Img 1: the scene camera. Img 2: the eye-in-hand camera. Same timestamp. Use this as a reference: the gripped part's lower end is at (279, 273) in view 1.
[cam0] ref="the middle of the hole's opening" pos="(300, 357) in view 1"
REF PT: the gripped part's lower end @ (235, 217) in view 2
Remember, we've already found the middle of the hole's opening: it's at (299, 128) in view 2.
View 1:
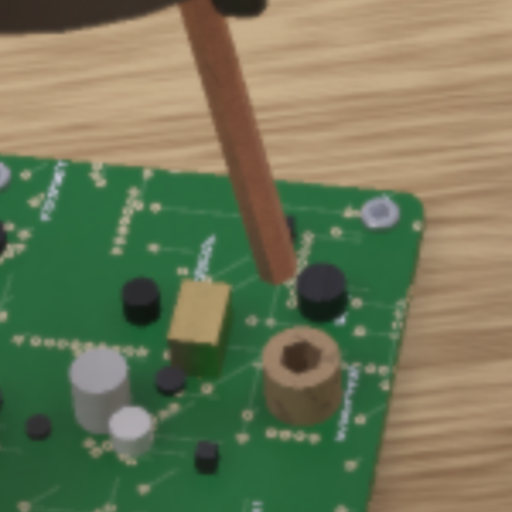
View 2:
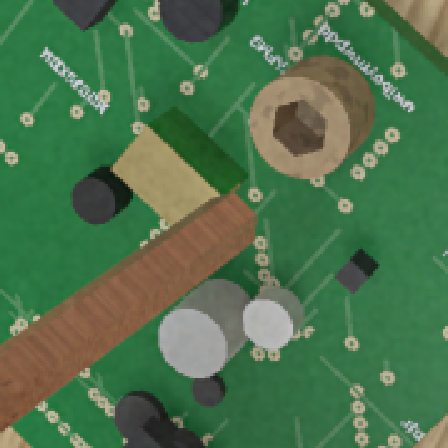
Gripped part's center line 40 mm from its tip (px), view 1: (202, 13)
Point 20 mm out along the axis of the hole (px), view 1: (291, 245)
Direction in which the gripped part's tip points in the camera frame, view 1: [0.23, 0.88, 0.42]
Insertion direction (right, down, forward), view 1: [0.06, 0.84, 0.54]
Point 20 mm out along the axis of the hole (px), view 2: (212, 202)
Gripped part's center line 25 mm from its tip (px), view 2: (45, 355)
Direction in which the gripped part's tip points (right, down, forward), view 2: [0.56, -0.30, 0.77]
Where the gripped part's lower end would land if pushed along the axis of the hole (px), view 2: (308, 152)
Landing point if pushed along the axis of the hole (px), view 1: (287, 368)
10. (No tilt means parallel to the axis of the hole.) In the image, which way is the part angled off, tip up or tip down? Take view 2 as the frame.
Tip up
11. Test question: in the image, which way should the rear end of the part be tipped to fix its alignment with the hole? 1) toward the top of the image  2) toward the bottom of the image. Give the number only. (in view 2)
1
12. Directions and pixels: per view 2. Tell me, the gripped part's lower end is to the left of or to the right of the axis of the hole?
Right
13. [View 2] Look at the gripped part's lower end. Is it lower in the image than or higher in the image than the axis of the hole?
Lower
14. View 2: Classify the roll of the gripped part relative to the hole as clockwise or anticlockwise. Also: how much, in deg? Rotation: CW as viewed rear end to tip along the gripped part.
Anticlockwise, 2°
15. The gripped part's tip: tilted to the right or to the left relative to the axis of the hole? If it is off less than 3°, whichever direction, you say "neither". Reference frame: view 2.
Right
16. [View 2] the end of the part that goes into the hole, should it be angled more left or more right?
left
